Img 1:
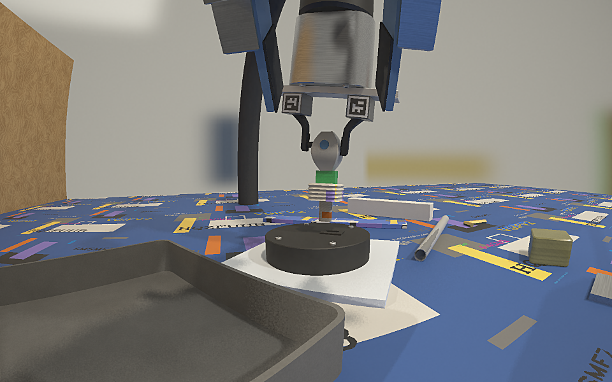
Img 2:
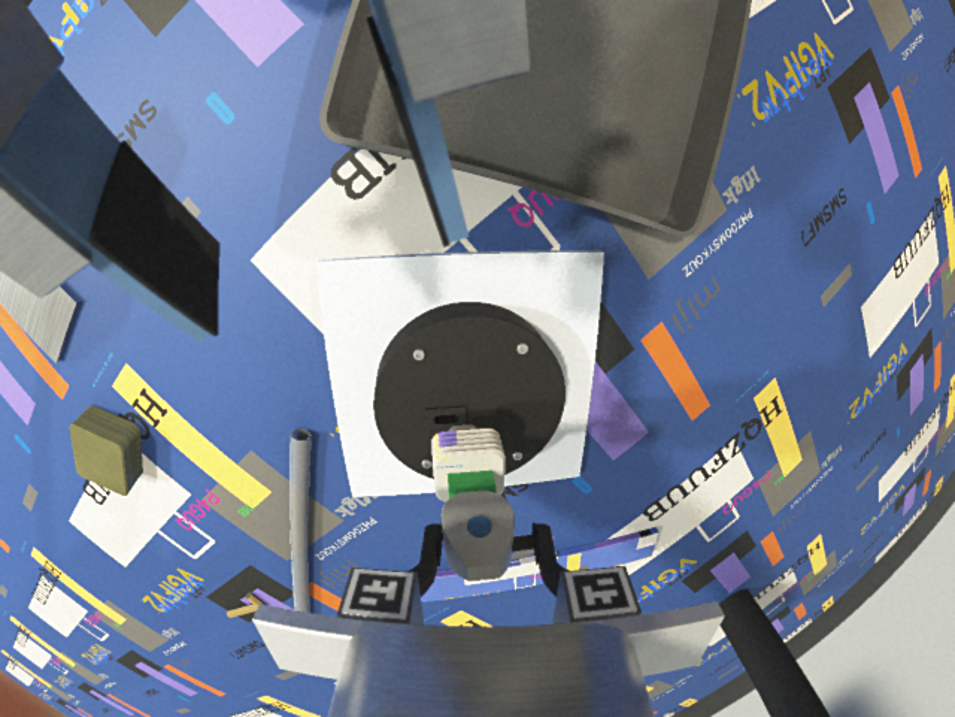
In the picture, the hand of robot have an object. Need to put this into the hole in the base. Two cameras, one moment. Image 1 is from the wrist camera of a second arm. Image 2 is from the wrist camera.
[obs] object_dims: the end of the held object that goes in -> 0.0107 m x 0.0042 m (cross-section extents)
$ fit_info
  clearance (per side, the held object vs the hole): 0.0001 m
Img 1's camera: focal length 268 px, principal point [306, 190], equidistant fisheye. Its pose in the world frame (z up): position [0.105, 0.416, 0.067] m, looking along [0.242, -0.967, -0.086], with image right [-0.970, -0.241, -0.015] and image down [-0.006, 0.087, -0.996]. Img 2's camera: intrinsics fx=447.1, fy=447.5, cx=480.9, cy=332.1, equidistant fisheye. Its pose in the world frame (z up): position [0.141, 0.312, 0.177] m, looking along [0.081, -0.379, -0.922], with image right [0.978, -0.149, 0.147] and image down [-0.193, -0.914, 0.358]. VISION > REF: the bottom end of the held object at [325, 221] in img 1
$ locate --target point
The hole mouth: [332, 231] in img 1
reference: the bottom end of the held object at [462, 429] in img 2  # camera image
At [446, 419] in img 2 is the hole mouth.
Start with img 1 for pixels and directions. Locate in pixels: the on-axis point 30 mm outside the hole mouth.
[332, 193]
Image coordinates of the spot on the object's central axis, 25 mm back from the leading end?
[326, 189]
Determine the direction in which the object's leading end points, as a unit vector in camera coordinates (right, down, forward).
[-0.04, 1.00, 0.04]
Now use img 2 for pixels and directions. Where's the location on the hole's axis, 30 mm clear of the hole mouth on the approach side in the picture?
[452, 462]
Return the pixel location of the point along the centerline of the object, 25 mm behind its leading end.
[468, 469]
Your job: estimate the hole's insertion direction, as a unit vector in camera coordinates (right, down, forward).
[-0.15, -0.36, 0.92]
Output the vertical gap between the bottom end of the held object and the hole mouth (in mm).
7.7
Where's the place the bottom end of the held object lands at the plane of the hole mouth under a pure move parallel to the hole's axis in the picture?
[460, 419]
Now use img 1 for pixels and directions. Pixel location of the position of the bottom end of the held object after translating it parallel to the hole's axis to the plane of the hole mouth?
[325, 230]
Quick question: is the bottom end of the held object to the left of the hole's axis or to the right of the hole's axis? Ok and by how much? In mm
5.8 mm left
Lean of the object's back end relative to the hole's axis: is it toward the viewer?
no
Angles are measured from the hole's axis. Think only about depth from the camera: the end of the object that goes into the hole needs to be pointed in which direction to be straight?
Away from the camera
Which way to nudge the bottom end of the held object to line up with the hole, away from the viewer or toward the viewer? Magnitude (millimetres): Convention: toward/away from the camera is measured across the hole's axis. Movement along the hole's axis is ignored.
2.2 mm toward
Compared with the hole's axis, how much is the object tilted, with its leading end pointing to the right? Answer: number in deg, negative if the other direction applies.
-3
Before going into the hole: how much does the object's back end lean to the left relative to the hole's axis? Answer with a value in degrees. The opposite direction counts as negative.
-3
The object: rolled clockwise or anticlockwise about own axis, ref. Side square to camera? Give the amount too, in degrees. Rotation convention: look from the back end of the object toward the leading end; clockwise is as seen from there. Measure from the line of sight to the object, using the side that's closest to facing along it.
Can't tell exactly from this view: somewhere between 45 deg clockwise and 10 deg clockwise. I'd look again from closer, or from another side.
